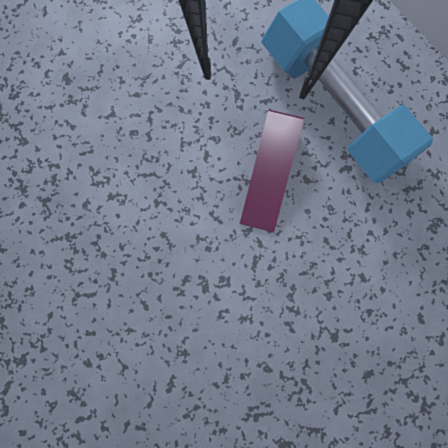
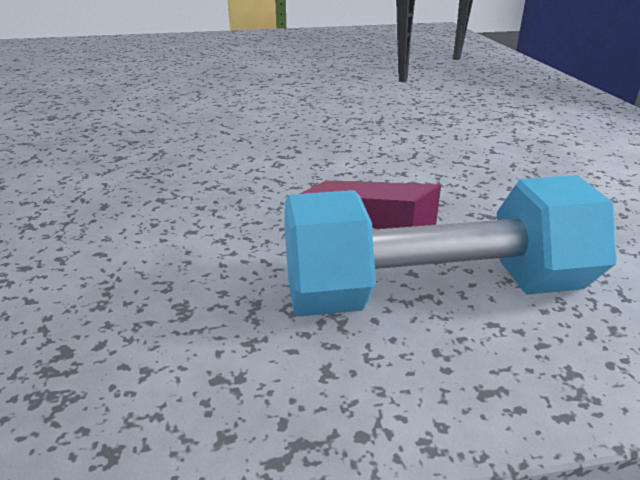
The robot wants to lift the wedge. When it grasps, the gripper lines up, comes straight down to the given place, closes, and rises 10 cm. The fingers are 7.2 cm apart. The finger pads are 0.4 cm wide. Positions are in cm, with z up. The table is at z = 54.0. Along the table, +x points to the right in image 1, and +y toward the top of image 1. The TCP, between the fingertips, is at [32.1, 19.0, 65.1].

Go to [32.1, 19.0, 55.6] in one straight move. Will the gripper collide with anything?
Yes
